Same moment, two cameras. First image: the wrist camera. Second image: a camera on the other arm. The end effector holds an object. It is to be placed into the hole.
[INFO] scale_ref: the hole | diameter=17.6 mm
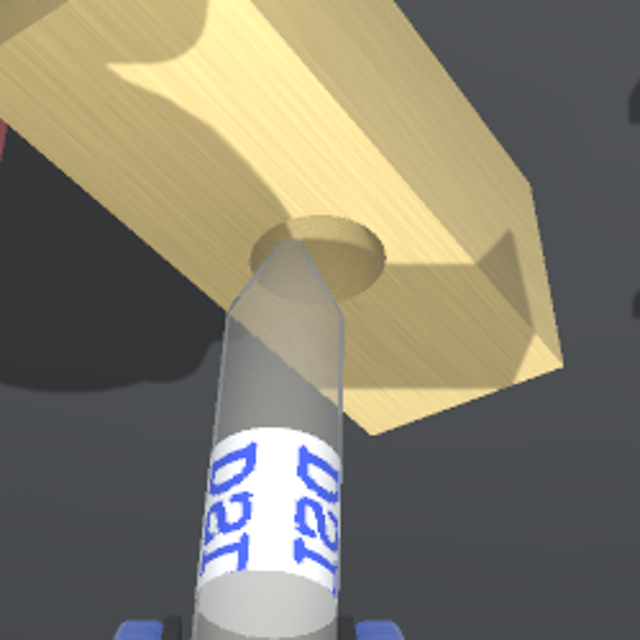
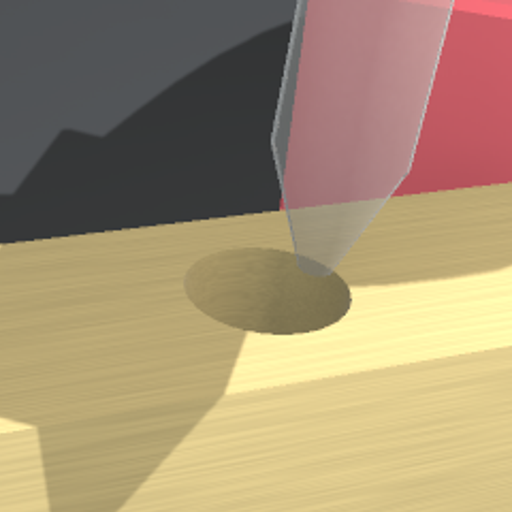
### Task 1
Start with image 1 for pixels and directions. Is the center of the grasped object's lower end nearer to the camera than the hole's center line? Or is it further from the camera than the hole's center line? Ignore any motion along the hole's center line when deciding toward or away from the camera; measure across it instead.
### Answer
Nearer

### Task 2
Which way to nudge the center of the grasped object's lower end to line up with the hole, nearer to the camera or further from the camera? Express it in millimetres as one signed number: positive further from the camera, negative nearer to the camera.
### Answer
4

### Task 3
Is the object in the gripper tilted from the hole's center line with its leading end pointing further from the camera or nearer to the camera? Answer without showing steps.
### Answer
Further

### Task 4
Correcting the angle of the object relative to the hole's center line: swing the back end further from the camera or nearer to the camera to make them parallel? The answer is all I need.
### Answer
Further
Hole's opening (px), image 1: (317, 261)
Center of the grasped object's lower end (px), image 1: (290, 247)
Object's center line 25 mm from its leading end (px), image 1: (279, 405)
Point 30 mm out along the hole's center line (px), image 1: (325, 460)
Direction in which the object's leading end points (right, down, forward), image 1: [0.07, -0.77, 0.64]
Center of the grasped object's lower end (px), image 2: (314, 268)
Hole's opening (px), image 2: (267, 289)
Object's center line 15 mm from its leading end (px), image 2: (346, 130)
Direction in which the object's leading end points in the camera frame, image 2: [-0.15, 0.79, 0.60]
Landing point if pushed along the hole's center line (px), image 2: (313, 279)
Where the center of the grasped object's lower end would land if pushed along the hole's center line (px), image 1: (290, 239)

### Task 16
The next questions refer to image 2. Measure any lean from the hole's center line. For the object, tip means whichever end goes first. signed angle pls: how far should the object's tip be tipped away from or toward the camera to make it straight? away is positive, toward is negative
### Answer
+3°

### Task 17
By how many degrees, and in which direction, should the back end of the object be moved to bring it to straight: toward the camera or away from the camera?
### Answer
3°, toward the camera
